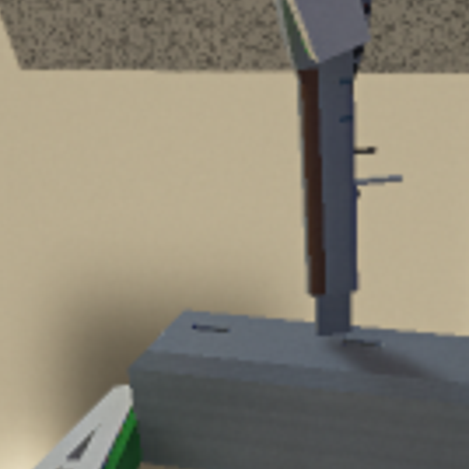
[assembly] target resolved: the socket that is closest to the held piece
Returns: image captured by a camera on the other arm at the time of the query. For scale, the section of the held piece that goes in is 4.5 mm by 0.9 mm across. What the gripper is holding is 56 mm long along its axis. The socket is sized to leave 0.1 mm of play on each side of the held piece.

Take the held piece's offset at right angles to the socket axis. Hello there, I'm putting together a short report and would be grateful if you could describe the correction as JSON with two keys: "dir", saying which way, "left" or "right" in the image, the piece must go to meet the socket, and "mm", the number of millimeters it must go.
{"dir": "right", "mm": 3.5}

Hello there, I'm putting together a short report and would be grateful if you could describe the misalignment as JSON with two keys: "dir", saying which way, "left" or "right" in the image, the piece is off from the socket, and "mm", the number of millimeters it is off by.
{"dir": "left", "mm": 3.5}
